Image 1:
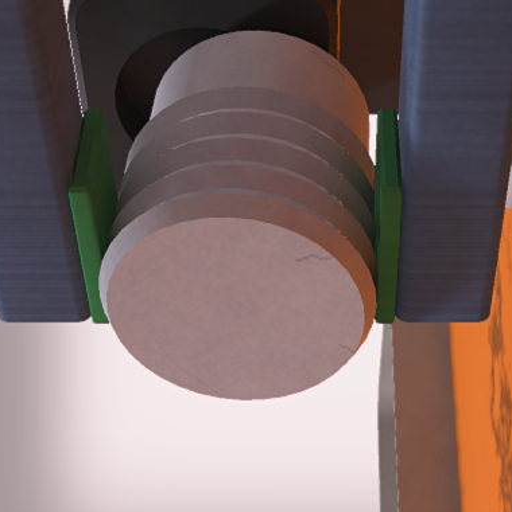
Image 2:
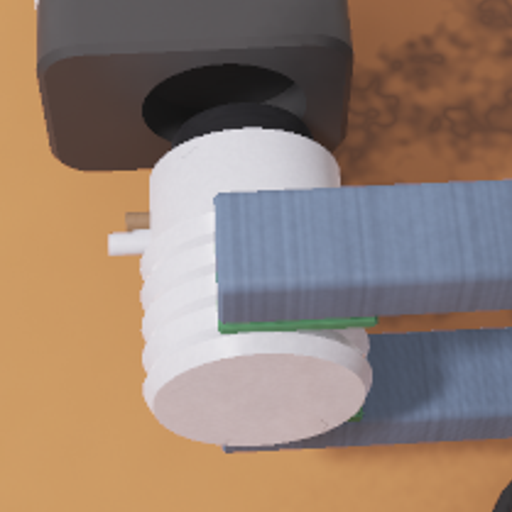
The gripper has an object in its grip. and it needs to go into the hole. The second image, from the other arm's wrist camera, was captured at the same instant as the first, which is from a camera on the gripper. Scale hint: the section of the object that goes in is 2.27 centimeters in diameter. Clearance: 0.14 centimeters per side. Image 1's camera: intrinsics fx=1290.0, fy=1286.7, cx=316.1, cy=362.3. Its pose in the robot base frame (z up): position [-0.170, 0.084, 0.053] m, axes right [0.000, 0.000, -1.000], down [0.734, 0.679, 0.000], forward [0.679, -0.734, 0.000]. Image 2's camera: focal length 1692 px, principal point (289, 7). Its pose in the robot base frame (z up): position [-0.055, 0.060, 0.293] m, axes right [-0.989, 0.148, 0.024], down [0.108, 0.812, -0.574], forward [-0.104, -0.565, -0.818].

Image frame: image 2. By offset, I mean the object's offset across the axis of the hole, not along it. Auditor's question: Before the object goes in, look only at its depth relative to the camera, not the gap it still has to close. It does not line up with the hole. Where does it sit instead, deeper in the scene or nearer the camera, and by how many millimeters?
Deeper in the scene, 9 mm
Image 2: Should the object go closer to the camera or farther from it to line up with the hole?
Closer
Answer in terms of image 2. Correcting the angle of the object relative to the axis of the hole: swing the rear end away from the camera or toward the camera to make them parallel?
Away
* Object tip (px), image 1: (266, 91)
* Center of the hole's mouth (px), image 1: (204, 104)
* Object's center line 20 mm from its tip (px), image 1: (253, 181)
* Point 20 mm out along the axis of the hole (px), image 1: (195, 194)
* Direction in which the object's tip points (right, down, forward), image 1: [0.05, -0.73, 0.68]
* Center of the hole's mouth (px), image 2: (224, 108)
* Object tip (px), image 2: (242, 141)
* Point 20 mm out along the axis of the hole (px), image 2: (230, 223)
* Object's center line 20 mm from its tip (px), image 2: (249, 250)
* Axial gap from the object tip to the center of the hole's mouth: 1 mm
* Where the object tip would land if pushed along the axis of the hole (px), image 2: (241, 137)
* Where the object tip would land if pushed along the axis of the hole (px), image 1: (266, 88)
